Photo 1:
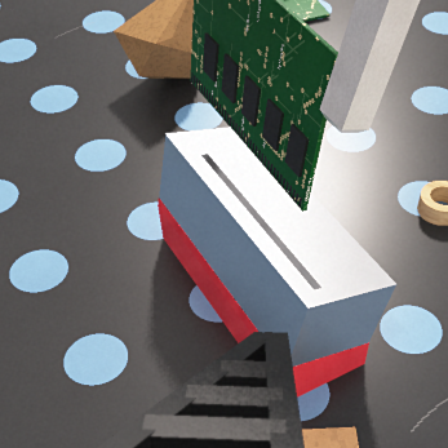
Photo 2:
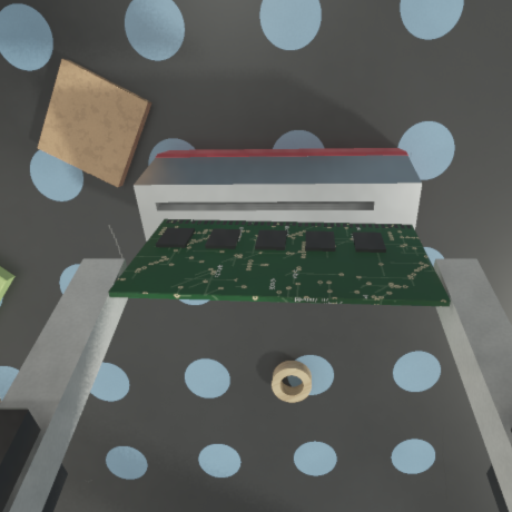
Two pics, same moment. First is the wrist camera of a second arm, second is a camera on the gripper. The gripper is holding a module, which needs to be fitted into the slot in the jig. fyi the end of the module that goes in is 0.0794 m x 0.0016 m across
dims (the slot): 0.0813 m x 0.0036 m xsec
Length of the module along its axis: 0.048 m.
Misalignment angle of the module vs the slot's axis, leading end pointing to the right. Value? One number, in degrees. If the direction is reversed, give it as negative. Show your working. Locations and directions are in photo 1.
Leading end at (243, 140)
30 mm back along its center line: (254, 49)
If it were straight, that would be at (262, 48)
The difference has a component of 7.7 px to the left
At about 3.36 px/mm, that's 7.7 / 3.36 = 2.3 mm
Its rear end leans asin(2.3 / 30) = 4° that way, so its leading end points to the right
Answer: +4

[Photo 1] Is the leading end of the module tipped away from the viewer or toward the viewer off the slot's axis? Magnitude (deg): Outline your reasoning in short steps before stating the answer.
If it were straight, the module would be seen about 62° from end-on
It's seen about 59° from end-on
Its rear end leans 62 - 59 = 3° toward the viewer, so its leading end points away from the viewer
Answer: 3 degrees away

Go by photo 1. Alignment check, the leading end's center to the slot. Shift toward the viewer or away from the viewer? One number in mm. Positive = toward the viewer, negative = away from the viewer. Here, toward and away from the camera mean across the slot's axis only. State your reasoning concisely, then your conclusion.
Photo 1: leading end at (243, 140), slot at (256, 216)
Photo 2: leading end at (287, 223), slot at (264, 206)
Let g be the gap along the axis, d the offset away from photo 1's camera, and s the offset to the right in photo 1
s ≈ -10.0 mm
In photo 1 it looks 22.5 mm out along the axis: 0.83 g + 0.55 d + 0.01 s = 22.5
In photo 2 it looks 8.3 mm across the axis (right is positive): 0.91 d - 0.41 s = 8.3
Solving: g = 24.2 mm, d = 4.6 mm
Answer: +4.6

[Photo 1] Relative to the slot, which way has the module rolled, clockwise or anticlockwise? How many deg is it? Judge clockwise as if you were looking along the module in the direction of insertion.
1 degree clockwise

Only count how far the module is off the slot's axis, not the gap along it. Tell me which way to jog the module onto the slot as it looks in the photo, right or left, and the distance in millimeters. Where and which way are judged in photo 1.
Right, 10.0 millimeters

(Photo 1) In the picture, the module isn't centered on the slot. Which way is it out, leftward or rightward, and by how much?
Leftward, 10.0 mm
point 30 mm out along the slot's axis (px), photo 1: (275, 138)
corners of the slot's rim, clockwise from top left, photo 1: (199, 154), (208, 153), (322, 287), (313, 290)
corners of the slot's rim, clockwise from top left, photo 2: (155, 202), (374, 201), (373, 210), (157, 211)
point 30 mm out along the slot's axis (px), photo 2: (256, 246)
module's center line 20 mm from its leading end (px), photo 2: (283, 249)
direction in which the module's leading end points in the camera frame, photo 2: [0.04, -0.49, 0.87]
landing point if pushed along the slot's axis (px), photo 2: (289, 193)
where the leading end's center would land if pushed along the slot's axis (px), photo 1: (231, 202)
